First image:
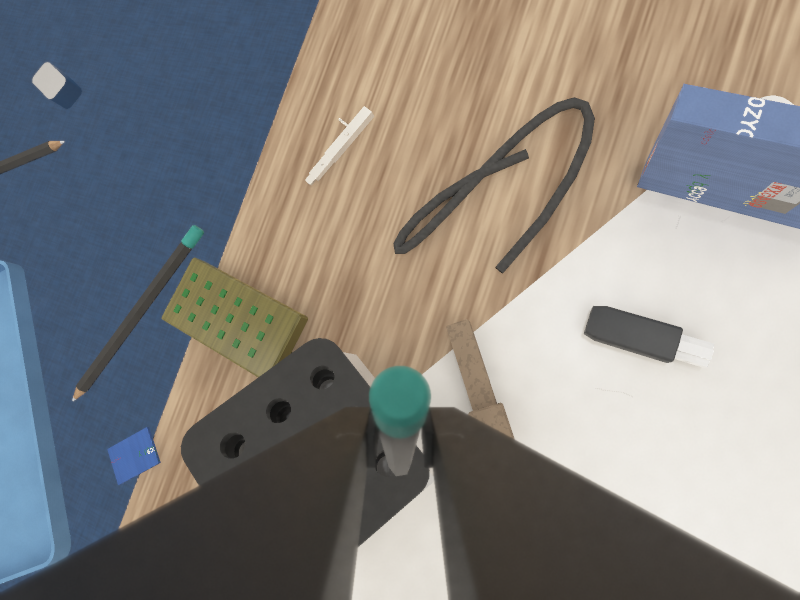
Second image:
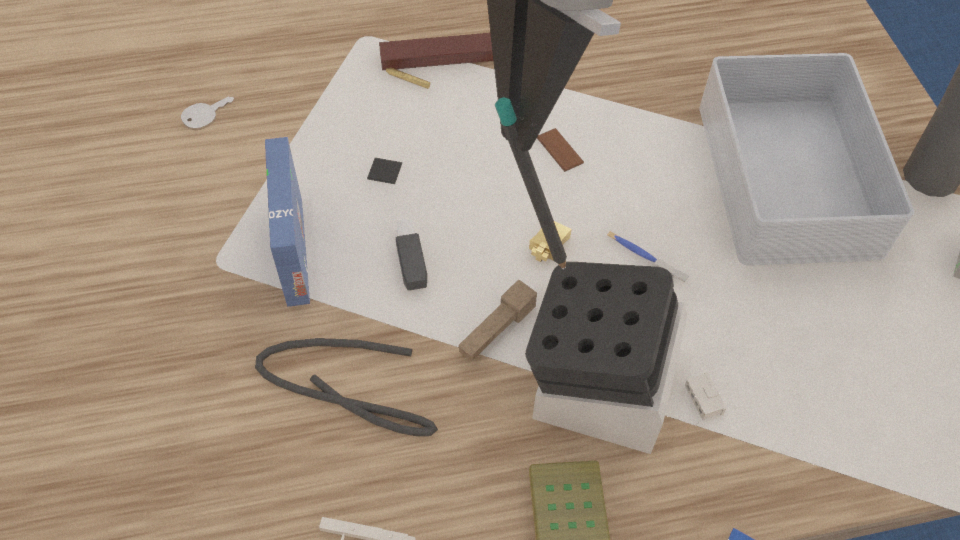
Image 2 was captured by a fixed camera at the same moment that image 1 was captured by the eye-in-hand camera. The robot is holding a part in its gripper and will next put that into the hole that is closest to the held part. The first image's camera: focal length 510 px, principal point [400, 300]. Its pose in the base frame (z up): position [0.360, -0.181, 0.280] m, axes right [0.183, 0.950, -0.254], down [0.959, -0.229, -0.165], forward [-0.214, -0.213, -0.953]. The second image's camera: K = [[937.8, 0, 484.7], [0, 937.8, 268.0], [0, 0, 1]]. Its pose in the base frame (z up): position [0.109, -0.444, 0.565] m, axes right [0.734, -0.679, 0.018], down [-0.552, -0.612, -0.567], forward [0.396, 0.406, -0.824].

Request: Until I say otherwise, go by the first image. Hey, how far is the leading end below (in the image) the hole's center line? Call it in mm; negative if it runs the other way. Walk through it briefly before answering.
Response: Leading end at [400, 467], hole at [387, 462]
Gap along the axis ≈ 7.4 mm
Pushed straight in, it lands at [400, 468]
Its miss has a component of 5.5 px toward the bottom of the picture
Scale that way ≈ 2.58 px/mm
Offset = 5.5 / 2.58 = 2.1 mm
=> 2.1
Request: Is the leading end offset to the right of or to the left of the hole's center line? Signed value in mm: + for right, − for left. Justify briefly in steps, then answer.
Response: Leading end at [400, 467], hole at [387, 462]
Gap along the axis ≈ 7.4 mm
Pushed straight in, it lands at [400, 468]
Its miss has a component of 12.9 px right
Scale that way ≈ 2.46 px/mm
Offset = 12.9 / 2.46 = 5.2 mm
=> 5.2
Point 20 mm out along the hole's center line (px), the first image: [385, 458]
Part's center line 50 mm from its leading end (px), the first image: [400, 455]
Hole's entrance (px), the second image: [569, 282]
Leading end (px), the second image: [564, 269]
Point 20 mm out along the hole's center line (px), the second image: [561, 263]
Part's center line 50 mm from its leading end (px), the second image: [544, 216]
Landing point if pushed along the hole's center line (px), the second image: [567, 276]
